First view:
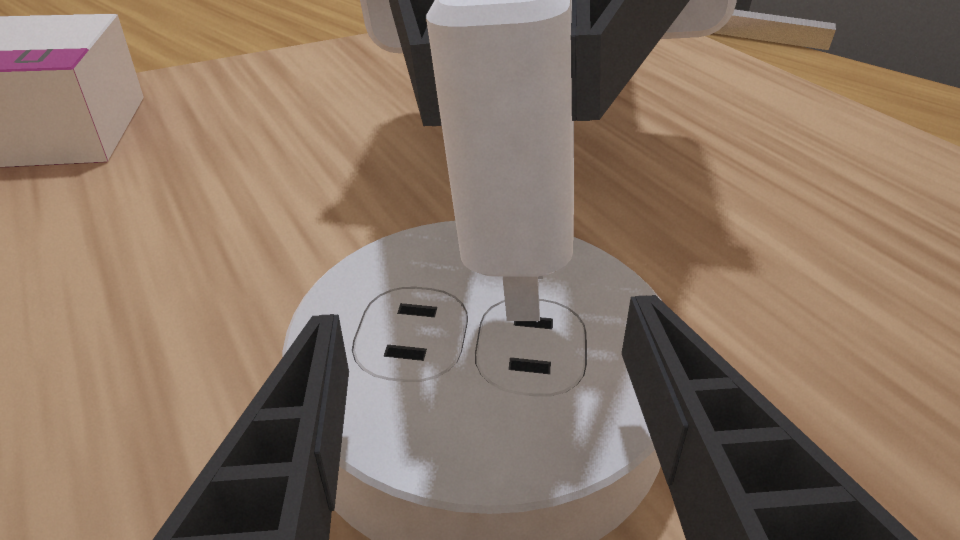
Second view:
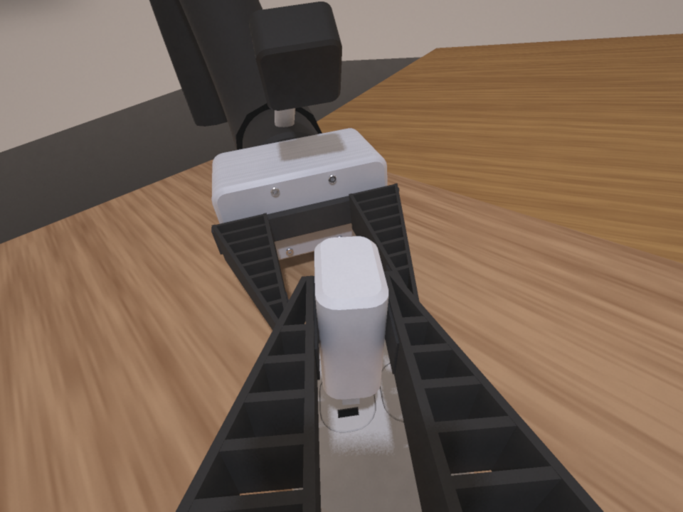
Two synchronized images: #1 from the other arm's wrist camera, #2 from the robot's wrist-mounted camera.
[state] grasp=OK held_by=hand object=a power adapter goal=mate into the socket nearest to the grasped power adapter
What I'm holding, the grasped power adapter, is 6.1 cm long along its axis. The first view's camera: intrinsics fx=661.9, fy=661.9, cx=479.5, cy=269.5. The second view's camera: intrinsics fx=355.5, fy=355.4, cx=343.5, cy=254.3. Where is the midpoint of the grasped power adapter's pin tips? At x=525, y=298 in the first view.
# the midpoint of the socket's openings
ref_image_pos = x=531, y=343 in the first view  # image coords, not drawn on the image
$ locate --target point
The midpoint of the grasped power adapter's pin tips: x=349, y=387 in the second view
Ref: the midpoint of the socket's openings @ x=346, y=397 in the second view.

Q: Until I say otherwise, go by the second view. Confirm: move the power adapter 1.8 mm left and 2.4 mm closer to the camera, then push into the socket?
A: Not yet. That move goes the wrong way. Tilt the power adapter's top 7° left, pivoting on its leading end. Shift the power adapter 1.8 mm left and 2.4 mm farther from the camera. Then guide it straight in.
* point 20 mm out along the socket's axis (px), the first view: x=539, y=267
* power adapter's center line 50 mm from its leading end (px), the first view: x=507, y=49
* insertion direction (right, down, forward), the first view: [-0.02, 0.78, 0.63]
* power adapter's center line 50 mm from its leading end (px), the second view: x=348, y=292
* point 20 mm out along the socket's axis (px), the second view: x=339, y=368
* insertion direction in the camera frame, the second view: [0.13, 0.79, 0.60]
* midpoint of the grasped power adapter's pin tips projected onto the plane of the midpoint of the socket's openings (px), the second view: x=352, y=401
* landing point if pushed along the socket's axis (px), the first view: x=522, y=334
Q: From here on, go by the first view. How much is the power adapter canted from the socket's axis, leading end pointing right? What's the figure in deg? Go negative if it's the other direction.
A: 7
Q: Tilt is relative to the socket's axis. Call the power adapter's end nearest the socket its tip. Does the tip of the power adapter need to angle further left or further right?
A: Further left
